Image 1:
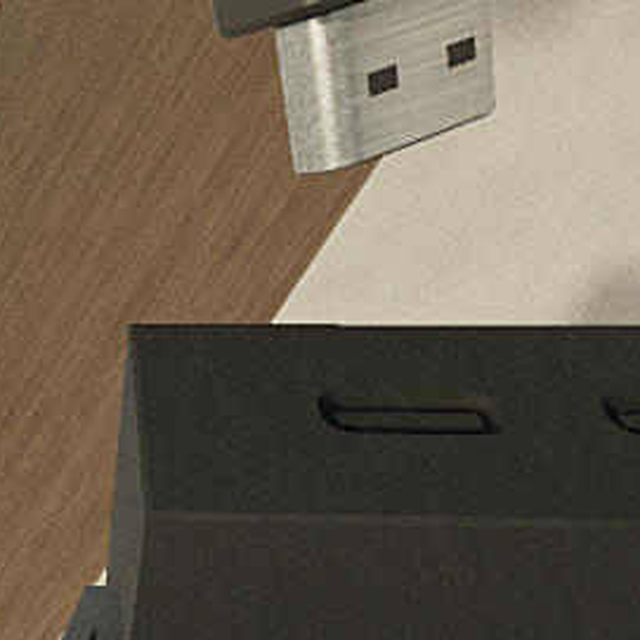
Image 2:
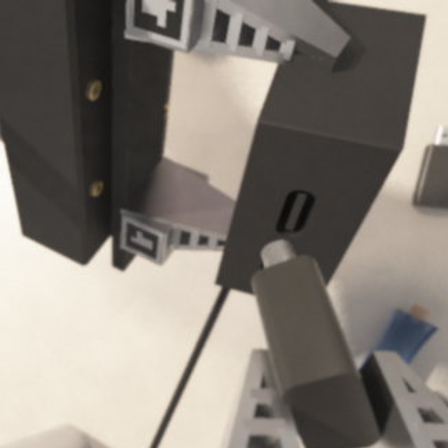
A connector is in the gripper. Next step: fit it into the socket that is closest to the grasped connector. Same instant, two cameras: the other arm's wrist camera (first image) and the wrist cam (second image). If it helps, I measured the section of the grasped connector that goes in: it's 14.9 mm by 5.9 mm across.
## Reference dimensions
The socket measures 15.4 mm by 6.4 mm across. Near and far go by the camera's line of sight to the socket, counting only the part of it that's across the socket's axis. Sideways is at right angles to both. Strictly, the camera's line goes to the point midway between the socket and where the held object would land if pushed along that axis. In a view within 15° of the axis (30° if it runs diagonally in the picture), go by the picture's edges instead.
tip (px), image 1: (395, 143)
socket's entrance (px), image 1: (410, 411)
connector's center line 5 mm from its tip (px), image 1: (387, 65)
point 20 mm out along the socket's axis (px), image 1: (491, 180)
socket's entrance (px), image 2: (294, 214)
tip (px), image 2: (283, 268)
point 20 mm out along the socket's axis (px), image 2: (276, 279)
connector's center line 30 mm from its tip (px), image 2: (318, 377)
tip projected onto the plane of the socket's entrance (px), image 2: (305, 192)
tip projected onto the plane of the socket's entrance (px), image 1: (323, 408)
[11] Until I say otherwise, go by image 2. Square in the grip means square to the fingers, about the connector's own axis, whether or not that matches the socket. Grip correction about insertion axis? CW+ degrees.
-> +28°
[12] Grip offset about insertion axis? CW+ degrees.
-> -28°
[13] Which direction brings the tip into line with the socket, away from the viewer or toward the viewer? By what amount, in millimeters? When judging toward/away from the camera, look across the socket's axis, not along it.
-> away, 7 mm
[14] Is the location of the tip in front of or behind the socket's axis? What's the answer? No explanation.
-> in front
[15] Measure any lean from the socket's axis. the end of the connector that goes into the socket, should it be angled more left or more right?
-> right
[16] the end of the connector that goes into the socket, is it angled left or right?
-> left
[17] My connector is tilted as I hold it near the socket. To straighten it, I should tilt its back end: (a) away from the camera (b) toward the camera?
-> a
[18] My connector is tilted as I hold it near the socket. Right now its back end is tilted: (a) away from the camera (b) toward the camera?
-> b
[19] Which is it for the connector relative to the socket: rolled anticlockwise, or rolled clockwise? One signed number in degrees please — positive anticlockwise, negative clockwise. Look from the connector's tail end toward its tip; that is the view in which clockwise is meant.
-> +30
